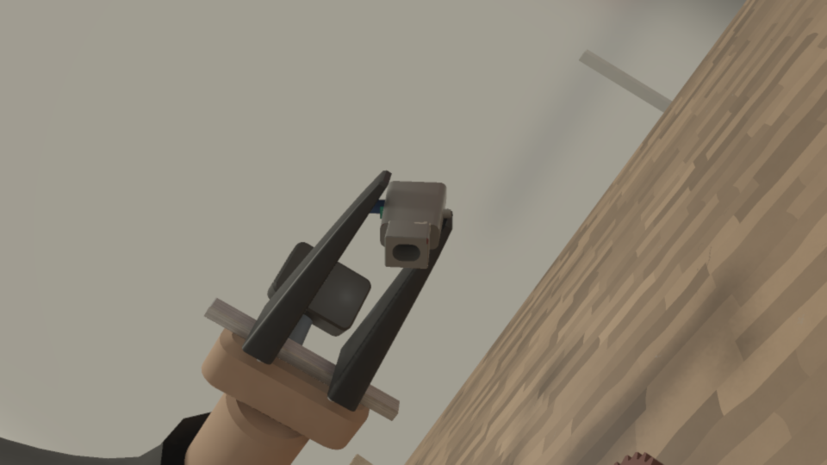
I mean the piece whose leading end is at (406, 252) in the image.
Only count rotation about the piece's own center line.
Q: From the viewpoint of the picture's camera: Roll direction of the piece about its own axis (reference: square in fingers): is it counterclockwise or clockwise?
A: Counterclockwise
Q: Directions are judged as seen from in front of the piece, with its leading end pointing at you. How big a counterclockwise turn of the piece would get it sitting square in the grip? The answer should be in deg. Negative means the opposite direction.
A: -32
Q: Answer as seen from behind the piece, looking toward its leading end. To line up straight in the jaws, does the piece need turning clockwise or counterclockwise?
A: Counterclockwise
